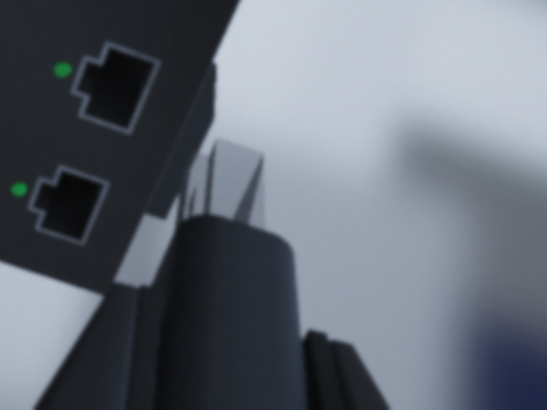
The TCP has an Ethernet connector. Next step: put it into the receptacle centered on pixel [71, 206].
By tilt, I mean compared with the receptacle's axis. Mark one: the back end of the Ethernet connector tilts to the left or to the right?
left
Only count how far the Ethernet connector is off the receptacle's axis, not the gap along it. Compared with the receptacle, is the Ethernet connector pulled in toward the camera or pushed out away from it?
Pulled in
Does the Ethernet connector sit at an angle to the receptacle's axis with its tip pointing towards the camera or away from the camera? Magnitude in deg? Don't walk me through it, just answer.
3° towards
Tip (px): [225, 175]
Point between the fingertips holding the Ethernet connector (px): [208, 365]
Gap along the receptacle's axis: 6.7 mm
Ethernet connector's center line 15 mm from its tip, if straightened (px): [225, 268]
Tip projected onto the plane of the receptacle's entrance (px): [225, 144]
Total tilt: 3°
